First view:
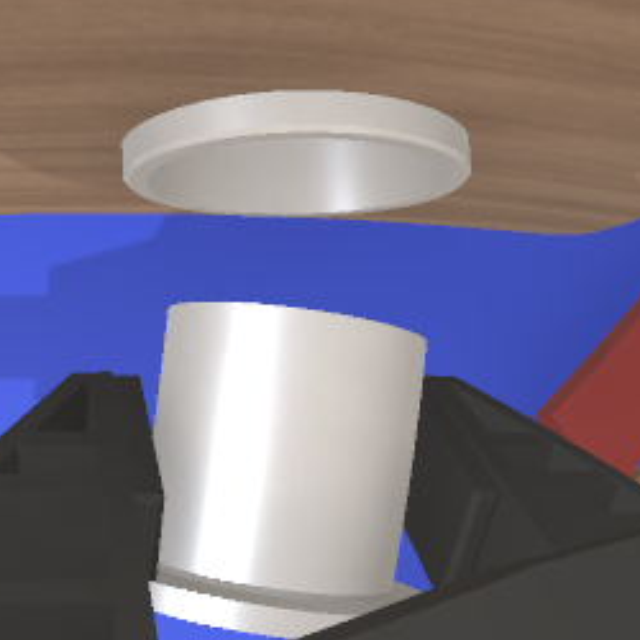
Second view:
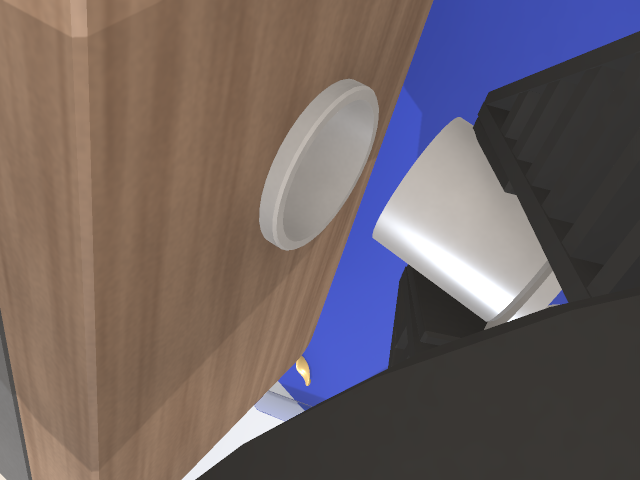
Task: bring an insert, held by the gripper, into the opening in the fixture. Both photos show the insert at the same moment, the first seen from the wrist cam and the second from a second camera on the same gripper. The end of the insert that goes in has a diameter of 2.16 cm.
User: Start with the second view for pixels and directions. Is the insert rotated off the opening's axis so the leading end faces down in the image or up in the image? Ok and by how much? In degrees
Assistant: 6° up
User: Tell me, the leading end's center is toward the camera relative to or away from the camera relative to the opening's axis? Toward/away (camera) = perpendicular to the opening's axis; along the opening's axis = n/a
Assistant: Away
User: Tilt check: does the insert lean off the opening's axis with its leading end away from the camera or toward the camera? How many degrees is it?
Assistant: 4° toward
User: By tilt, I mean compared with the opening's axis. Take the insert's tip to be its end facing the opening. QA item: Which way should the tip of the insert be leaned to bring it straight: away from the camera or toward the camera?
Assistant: The tip should be leaned 4° away from the camera.
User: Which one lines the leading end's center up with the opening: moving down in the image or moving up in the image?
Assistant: Down
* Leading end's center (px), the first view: (297, 326)
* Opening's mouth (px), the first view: (297, 181)
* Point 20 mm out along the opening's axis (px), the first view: (304, 448)
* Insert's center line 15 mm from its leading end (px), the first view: (274, 507)
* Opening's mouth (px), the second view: (331, 173)
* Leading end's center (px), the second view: (416, 180)
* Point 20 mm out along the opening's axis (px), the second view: (453, 241)
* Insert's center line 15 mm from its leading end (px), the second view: (502, 239)
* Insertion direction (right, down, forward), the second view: [-0.81, -0.50, 0.31]
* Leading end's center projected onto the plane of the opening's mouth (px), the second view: (359, 149)
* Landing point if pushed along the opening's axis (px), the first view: (293, 204)
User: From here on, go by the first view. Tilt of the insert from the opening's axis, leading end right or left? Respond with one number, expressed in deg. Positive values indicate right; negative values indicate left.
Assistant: 7
